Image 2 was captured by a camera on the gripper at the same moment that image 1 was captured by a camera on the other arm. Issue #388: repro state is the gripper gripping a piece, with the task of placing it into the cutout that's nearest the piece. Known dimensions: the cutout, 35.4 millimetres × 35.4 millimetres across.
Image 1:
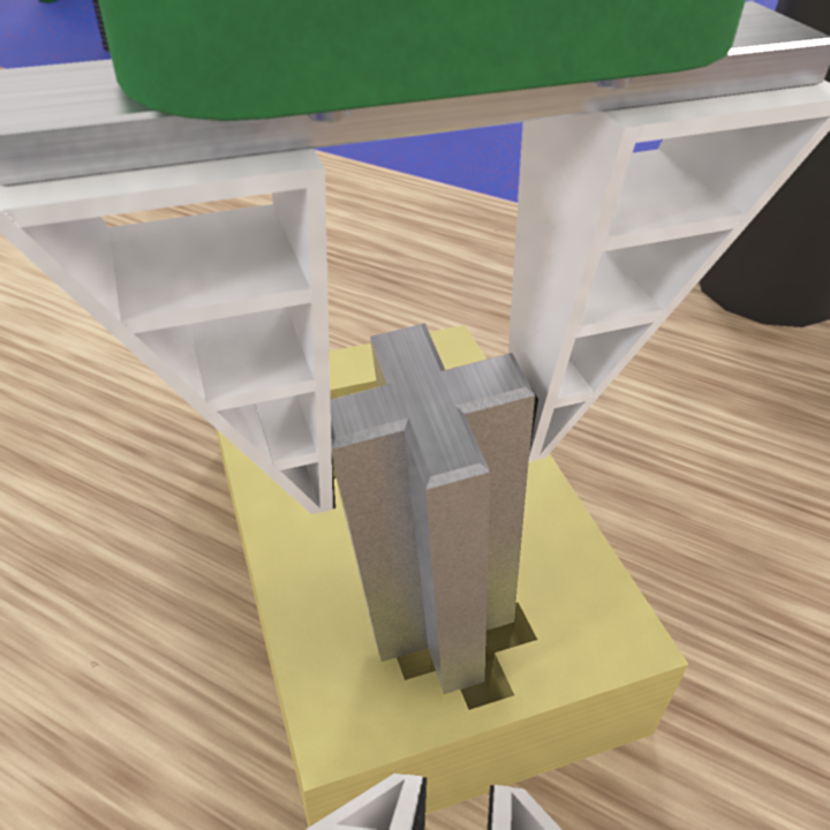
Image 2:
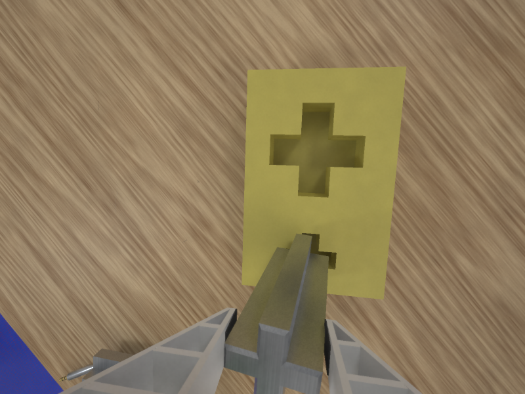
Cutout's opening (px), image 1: [463, 639]
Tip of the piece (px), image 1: [442, 625]
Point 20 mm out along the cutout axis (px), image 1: [469, 593]
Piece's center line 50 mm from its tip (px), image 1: [434, 517]
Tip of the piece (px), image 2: [301, 257]
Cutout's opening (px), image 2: [309, 258]
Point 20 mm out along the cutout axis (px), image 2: [310, 270]
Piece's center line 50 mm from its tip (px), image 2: [288, 303]
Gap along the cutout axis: 5.7 mm
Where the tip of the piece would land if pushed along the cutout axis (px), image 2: [301, 254]
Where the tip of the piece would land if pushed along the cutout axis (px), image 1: [441, 637]
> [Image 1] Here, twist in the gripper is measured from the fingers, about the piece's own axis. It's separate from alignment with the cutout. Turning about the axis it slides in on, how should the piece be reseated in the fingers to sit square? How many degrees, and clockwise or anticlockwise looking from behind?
3 degrees anticlockwise
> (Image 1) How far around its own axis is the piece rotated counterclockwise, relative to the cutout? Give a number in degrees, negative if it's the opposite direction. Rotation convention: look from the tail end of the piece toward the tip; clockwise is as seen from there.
-3
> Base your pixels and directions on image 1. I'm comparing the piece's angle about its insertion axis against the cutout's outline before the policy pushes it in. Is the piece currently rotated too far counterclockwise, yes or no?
No.
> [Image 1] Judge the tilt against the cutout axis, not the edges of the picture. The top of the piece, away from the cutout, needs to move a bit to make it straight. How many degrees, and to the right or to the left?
4° to the right
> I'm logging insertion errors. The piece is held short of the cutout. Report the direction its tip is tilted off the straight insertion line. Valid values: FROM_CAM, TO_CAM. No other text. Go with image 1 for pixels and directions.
FROM_CAM
